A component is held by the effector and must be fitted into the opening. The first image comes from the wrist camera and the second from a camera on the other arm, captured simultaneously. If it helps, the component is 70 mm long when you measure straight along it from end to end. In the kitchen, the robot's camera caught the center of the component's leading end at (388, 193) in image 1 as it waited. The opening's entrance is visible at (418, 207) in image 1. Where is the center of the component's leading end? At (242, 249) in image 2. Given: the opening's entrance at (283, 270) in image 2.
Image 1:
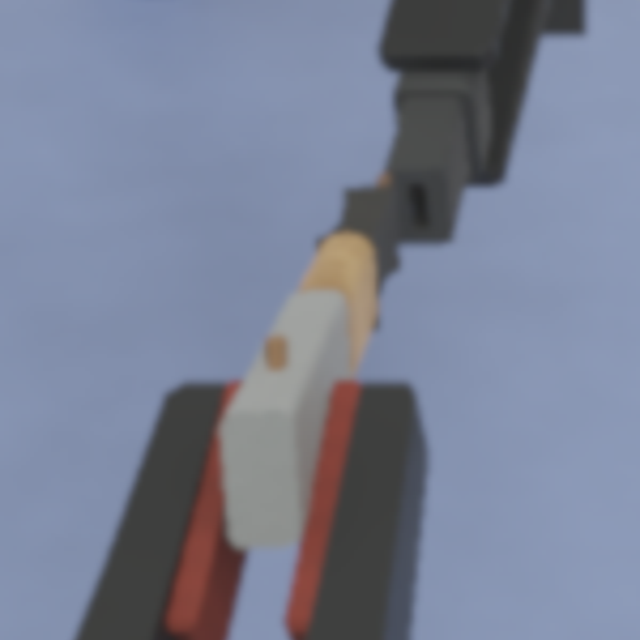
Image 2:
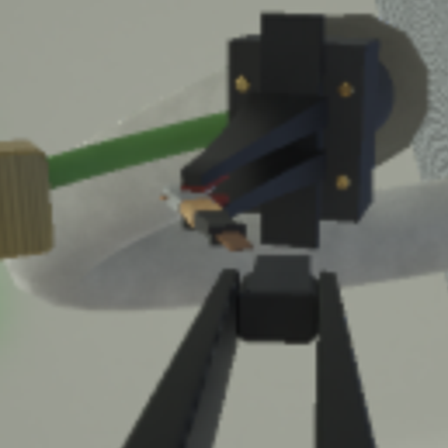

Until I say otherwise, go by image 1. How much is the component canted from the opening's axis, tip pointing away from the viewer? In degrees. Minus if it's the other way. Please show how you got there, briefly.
If it were straight, the component would be seen about 36° from end-on
It's seen about 16° from end-on
Its back end leans 36 - 16 = 20° toward the viewer, so its tip points away from the viewer
So: +20

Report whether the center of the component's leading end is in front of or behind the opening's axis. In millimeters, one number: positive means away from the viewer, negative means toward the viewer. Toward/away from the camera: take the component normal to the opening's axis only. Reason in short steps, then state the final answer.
Image 1: tip at (388, 193), opening at (418, 207)
Image 2: tip at (242, 249), opening at (283, 270)
Let g be the gap along the axis, d the offset away from image 1's camera, and s the offset to the right in image 1
s ≈ -3.4 mm
In image 1 it looks -0.6 mm out along the axis: 0.59 g + 0.81 d + 0.01 s = -0.6
In image 2 it looks -8.8 mm across the axis (right is positive): 0.9 d + 0.43 s = -8.8
Solving: g = 10.2 mm, d = -8.2 mm
So: -8.2

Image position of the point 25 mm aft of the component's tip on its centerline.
(355, 266)

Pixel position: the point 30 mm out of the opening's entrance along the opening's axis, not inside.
(370, 393)

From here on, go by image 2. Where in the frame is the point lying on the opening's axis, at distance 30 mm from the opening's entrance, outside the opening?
(290, 225)

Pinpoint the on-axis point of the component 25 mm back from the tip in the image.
(215, 224)

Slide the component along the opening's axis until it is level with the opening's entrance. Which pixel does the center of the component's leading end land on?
(238, 265)

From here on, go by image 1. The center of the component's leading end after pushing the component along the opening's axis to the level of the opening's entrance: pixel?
(404, 138)

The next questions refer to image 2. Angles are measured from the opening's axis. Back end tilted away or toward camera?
away

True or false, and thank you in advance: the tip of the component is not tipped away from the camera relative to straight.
True

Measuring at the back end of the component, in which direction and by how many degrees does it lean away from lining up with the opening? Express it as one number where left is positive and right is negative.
+18°

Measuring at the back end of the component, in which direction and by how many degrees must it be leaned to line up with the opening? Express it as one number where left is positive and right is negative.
-18°
